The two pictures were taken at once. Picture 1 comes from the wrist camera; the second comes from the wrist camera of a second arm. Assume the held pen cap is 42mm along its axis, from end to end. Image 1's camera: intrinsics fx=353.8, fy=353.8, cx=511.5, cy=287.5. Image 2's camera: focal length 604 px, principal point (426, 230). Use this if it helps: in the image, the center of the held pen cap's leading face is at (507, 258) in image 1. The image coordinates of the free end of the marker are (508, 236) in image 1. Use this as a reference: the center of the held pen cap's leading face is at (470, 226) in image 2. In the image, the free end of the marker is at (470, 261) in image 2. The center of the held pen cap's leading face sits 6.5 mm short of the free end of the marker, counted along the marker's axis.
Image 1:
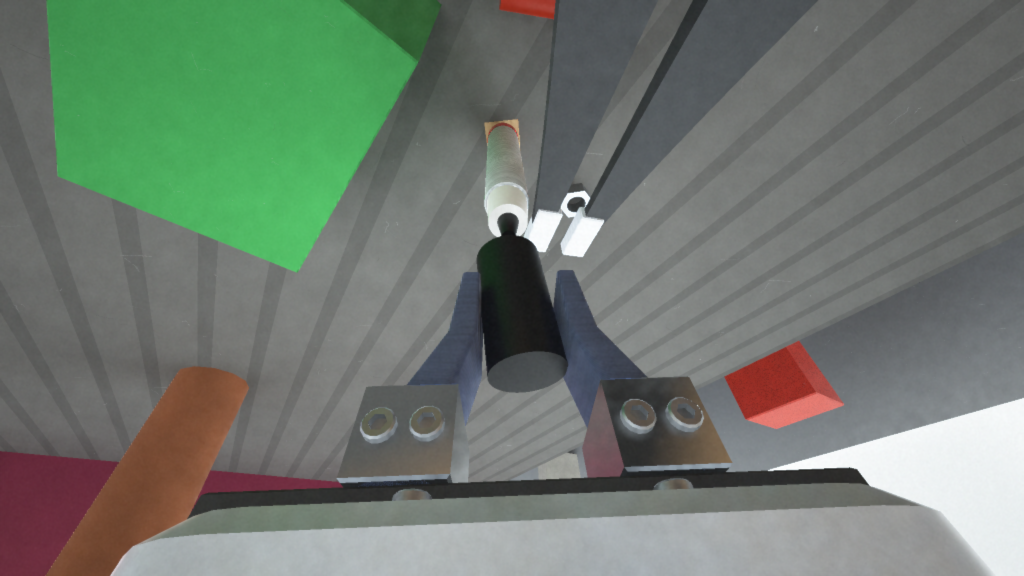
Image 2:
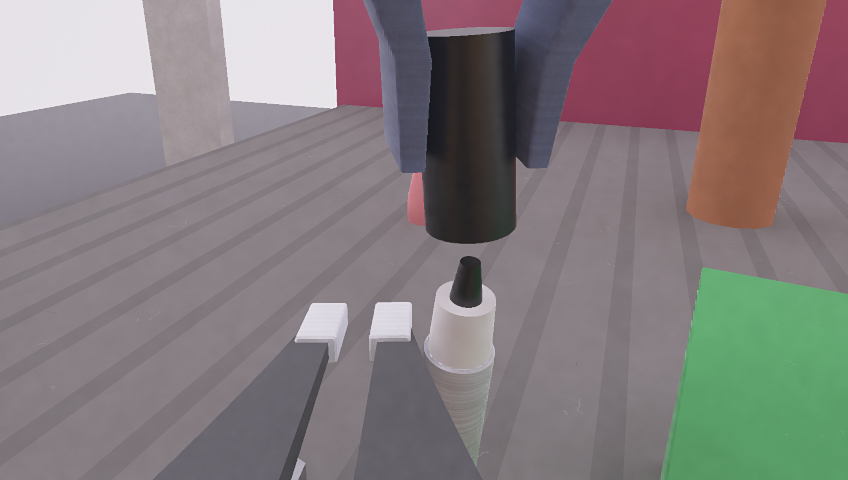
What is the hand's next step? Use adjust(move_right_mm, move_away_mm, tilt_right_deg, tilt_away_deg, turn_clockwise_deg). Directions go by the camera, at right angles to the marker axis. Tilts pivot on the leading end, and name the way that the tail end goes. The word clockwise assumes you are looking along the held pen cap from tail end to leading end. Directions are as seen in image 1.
adjust(0.8, -4.5, -5, -10, 0)
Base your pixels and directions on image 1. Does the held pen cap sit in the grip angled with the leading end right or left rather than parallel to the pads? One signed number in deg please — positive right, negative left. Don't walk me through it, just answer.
-5
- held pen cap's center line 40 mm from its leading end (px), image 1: (526, 365)
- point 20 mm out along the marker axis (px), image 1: (511, 270)
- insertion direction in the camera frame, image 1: [-0.04, -0.61, 0.79]
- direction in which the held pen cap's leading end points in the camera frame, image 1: [-0.13, -0.74, 0.66]
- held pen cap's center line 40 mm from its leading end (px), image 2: (463, 43)
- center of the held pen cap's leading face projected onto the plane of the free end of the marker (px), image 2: (467, 250)
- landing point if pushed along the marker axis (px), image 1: (507, 248)
